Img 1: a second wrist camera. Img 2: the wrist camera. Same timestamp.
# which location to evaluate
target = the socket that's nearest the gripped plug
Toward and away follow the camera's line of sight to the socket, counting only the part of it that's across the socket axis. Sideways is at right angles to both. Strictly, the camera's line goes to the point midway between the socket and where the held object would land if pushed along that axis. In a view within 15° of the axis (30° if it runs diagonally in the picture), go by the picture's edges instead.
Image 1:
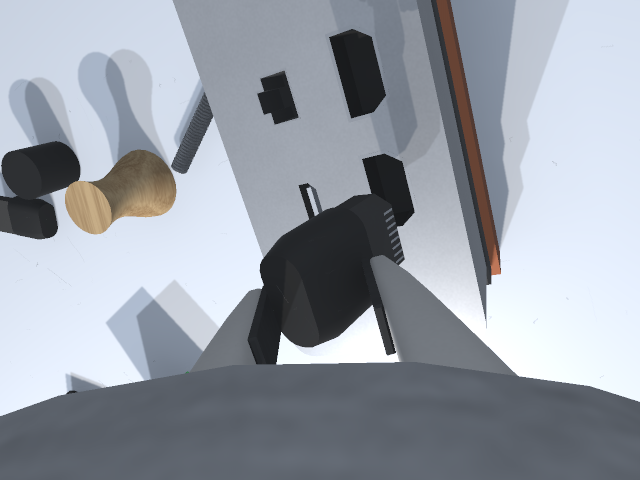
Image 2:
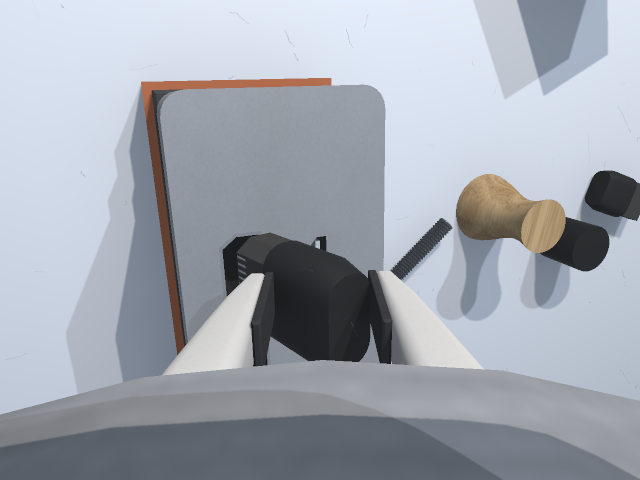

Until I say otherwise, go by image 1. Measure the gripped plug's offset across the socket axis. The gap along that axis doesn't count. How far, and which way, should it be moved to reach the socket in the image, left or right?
3.5 mm left
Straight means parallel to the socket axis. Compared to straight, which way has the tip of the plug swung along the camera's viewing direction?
Toward the camera
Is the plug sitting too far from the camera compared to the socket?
Yes
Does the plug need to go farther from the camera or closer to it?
Closer to the camera, by 3.9 mm.
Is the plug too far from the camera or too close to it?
Too far from the camera, by 3.9 mm.
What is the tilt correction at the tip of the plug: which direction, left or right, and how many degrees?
Left, 14°
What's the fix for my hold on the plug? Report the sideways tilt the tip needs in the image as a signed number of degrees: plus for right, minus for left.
-14°
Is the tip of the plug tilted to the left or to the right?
The tip is tilted to the right.
